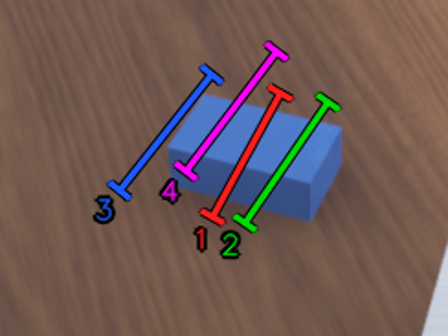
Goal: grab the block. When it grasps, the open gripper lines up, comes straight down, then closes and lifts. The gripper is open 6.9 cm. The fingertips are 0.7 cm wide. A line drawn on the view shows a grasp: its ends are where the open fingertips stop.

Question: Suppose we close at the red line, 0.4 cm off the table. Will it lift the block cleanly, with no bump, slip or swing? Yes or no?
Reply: Yes
